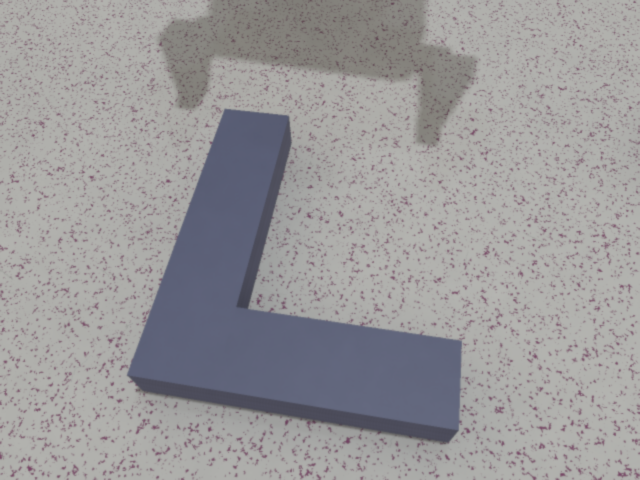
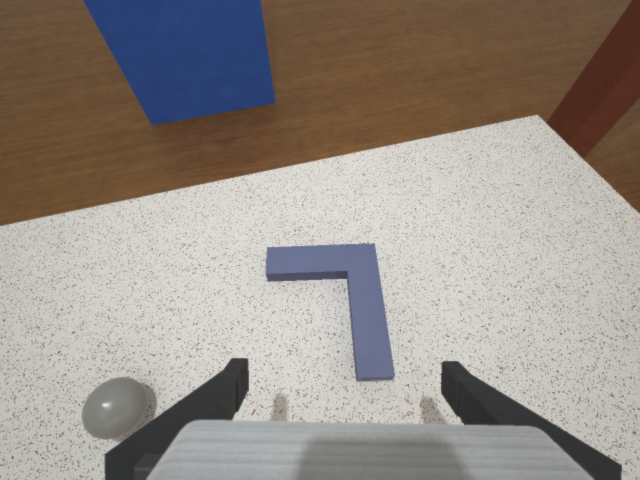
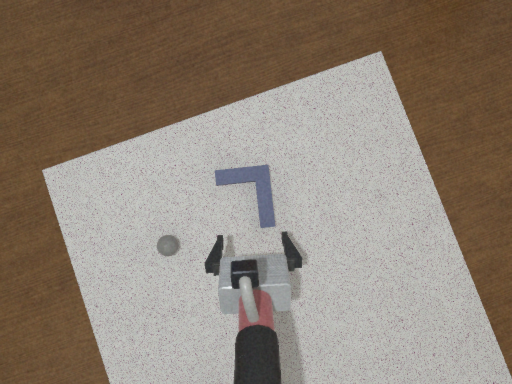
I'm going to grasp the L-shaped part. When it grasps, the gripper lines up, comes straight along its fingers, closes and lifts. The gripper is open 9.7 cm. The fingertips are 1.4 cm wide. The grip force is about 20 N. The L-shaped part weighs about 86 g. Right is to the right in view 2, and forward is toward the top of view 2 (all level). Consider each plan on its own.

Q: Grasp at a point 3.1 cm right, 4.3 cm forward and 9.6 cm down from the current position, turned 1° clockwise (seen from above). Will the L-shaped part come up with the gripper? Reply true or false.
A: true

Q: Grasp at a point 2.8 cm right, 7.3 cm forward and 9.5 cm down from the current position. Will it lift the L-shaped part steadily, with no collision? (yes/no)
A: yes

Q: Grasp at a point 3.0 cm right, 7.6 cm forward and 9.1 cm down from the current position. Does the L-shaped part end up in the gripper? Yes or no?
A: Yes

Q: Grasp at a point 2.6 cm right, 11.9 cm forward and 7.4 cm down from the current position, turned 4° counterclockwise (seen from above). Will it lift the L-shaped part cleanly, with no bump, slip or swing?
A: No

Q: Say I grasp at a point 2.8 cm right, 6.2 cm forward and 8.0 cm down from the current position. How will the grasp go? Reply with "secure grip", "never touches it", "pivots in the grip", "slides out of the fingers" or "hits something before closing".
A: never touches it

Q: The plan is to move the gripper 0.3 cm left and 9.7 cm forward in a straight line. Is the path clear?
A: Yes
